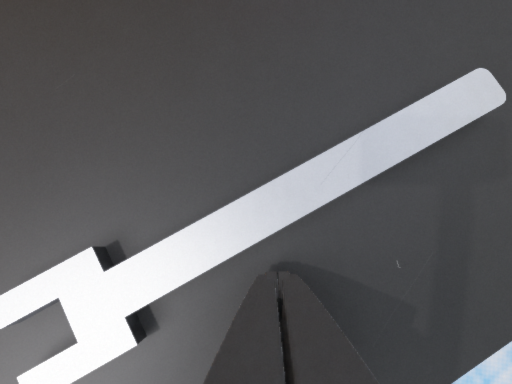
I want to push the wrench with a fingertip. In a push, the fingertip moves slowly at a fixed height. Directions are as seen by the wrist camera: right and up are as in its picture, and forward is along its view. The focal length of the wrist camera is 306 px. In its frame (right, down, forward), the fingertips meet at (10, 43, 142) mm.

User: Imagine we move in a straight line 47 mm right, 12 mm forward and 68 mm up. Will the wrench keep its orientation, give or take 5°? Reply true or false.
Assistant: false

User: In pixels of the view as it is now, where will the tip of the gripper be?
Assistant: (368, 141)

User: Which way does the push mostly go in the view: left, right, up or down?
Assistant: up

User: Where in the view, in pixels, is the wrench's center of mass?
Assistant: (248, 220)
